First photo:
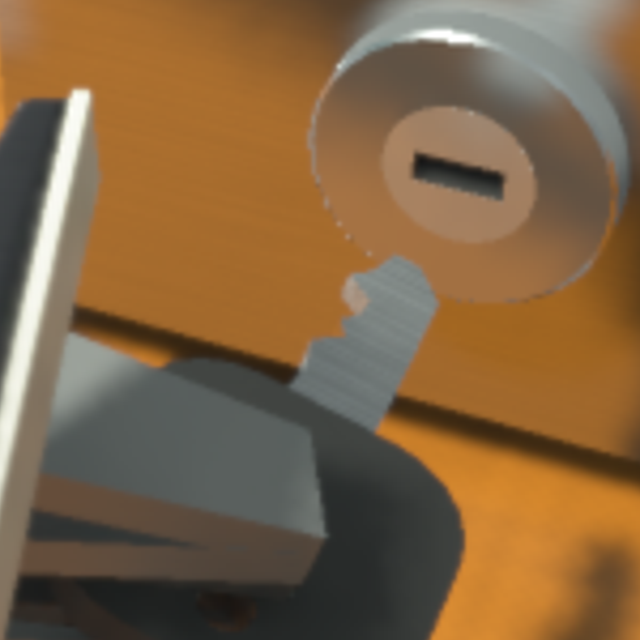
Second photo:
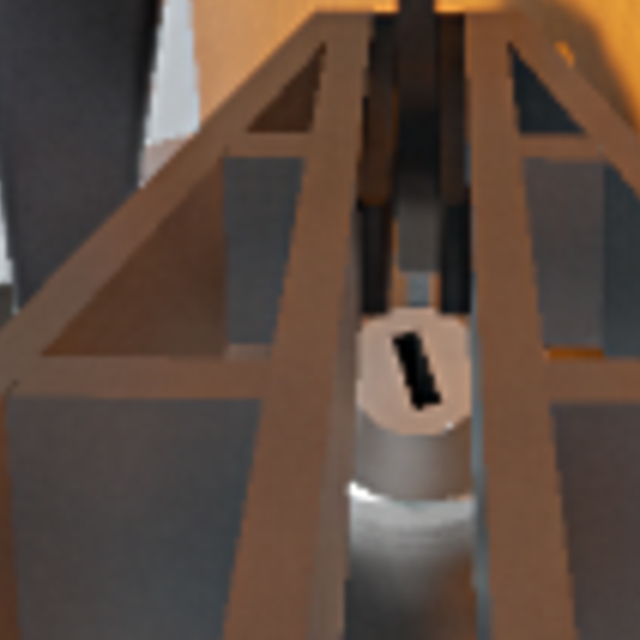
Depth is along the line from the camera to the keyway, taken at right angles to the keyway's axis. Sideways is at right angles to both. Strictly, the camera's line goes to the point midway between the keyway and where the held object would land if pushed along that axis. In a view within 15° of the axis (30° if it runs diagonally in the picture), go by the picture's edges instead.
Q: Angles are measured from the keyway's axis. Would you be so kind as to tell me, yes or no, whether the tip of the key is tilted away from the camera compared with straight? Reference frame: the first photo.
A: Yes
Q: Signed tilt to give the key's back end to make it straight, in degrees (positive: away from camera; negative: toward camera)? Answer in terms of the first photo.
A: +2°
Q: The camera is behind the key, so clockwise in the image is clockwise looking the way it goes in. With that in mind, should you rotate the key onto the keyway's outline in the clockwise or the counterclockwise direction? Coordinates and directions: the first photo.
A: Rotate it in the counterclockwise direction.
